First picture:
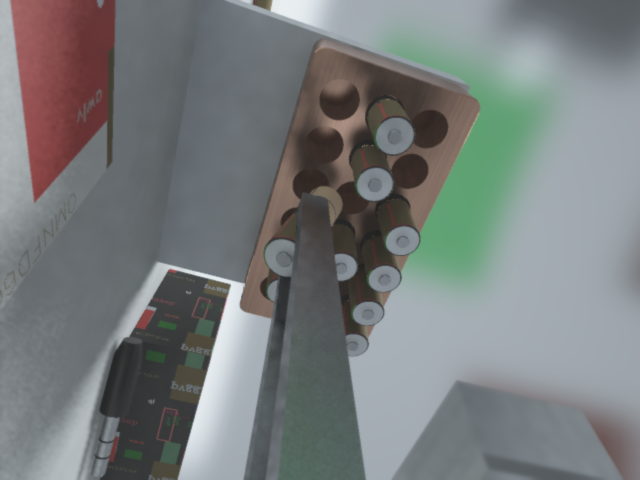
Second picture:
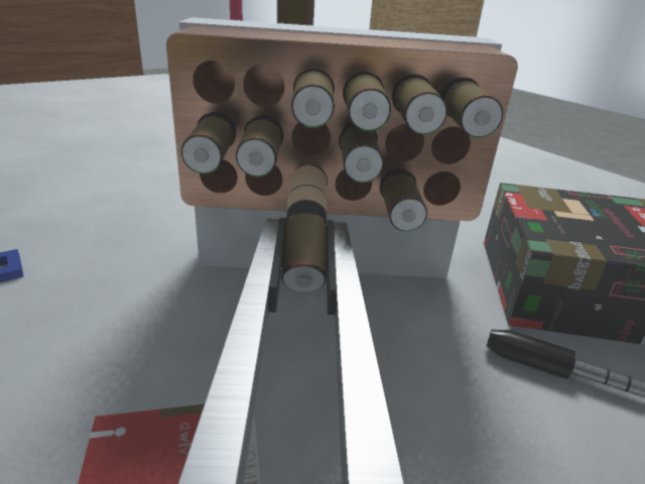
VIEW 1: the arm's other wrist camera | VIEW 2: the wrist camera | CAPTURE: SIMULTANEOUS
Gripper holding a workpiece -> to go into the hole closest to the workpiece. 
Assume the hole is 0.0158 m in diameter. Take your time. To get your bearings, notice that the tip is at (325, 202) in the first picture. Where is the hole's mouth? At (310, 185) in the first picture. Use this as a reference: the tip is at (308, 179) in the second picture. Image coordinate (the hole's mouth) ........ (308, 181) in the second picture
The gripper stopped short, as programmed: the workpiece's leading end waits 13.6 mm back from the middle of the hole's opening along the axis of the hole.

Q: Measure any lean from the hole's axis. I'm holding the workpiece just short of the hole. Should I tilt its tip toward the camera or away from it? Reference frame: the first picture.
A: Toward the camera.

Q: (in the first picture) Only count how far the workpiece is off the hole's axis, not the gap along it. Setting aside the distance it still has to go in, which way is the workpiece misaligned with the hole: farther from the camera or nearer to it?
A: Farther

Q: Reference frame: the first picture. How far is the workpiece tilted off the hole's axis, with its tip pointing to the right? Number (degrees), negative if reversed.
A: 16

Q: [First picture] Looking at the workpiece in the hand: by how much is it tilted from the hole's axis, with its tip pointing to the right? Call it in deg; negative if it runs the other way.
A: 16
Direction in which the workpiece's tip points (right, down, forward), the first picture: [0.26, -0.41, 0.87]

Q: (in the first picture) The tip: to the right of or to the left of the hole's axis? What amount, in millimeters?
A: 6.1 mm right

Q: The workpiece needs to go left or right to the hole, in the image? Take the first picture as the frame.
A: Left
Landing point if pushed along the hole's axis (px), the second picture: (308, 167)
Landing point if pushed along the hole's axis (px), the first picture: (324, 189)
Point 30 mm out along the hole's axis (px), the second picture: (307, 213)
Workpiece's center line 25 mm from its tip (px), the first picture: (307, 226)
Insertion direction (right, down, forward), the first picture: [-0.01, -0.50, 0.87]
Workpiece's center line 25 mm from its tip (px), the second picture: (306, 224)

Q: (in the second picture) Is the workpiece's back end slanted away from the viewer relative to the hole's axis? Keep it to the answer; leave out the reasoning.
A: Yes

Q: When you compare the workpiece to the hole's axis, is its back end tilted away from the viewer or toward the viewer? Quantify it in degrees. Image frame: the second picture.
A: 16° away

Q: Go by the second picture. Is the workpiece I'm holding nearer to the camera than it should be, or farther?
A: It's nearer than it should be.
